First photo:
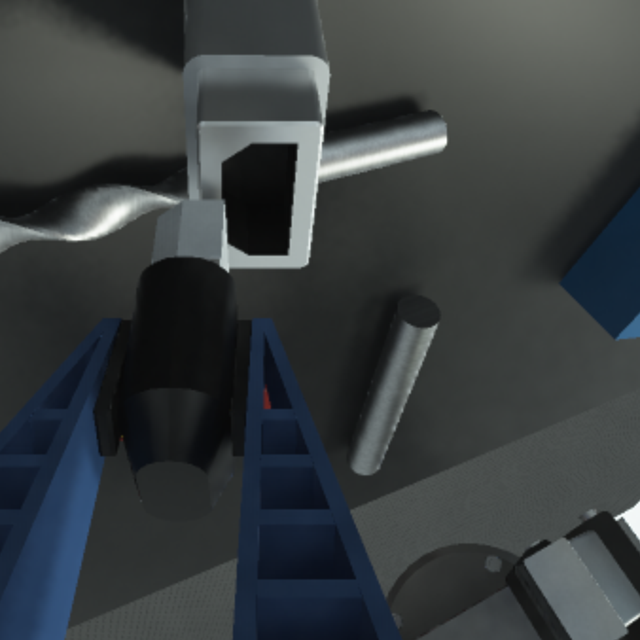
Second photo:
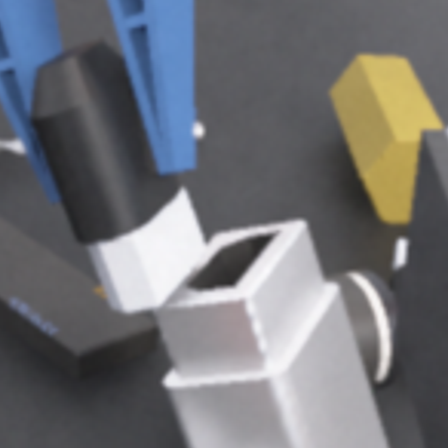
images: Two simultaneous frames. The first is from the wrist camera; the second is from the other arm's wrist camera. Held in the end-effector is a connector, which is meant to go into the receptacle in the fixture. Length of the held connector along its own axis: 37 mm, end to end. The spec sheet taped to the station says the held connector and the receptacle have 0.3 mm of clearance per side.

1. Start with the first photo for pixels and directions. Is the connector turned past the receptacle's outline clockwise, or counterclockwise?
counterclockwise
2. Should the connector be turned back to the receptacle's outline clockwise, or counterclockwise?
clockwise
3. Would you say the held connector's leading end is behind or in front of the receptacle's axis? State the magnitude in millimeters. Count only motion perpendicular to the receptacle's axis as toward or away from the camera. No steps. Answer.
Behind, 8.3 mm
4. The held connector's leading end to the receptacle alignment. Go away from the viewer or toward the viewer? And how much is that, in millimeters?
Toward, 8.3 mm
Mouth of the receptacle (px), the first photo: (257, 203)
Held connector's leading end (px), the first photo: (195, 252)
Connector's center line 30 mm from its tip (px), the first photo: (179, 436)
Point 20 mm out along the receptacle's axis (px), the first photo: (263, 317)
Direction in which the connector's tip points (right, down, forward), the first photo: [-0.01, -0.71, 0.71]
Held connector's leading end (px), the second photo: (157, 284)
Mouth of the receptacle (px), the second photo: (231, 261)
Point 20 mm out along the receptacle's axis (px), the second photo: (191, 140)
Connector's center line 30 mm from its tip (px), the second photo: (87, 98)
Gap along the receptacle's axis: 1.4 mm
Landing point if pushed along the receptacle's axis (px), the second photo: (160, 292)
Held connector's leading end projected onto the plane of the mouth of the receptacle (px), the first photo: (196, 245)
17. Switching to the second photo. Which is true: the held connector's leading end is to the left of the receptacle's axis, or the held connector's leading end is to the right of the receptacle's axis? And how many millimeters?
Left, 11.7 mm
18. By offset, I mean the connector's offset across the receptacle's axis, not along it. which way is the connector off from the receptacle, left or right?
left
